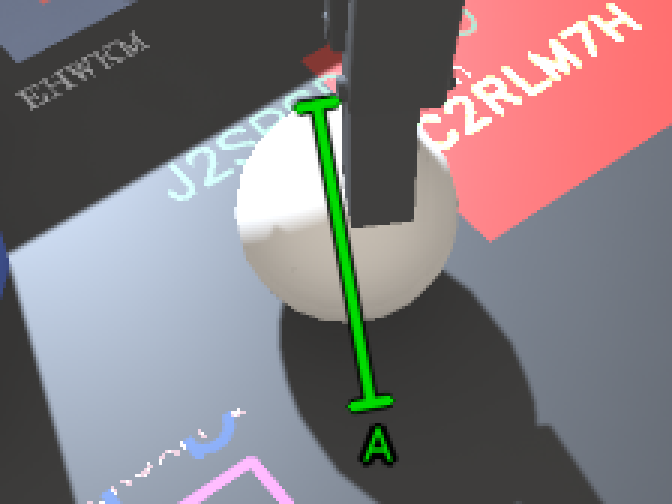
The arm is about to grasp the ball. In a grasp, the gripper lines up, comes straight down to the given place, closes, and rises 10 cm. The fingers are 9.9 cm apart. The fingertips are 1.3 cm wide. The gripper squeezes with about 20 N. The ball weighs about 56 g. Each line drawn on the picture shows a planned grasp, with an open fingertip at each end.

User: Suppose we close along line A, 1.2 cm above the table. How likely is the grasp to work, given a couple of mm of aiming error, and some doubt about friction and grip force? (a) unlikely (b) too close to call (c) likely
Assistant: c
